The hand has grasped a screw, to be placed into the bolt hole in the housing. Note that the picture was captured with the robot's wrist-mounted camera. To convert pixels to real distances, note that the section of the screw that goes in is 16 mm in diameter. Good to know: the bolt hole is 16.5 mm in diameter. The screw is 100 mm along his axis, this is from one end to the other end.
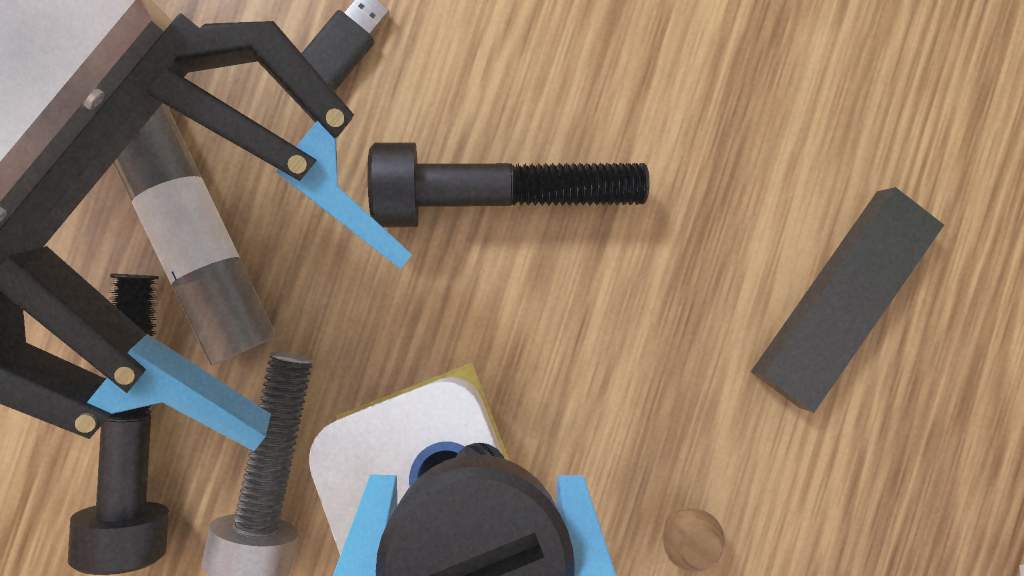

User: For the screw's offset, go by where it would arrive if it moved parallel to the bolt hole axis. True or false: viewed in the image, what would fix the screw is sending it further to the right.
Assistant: False
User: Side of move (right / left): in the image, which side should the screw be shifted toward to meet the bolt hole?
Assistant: Left
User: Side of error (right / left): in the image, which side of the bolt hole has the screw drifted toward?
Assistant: Right
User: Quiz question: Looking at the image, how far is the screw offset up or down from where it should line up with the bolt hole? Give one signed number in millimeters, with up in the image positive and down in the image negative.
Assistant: +2.8 mm
